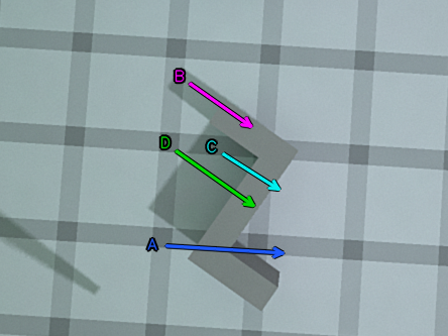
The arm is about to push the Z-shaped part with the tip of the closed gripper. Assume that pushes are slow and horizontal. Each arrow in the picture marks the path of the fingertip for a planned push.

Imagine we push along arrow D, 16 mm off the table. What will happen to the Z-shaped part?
It slides along with almost no turn.
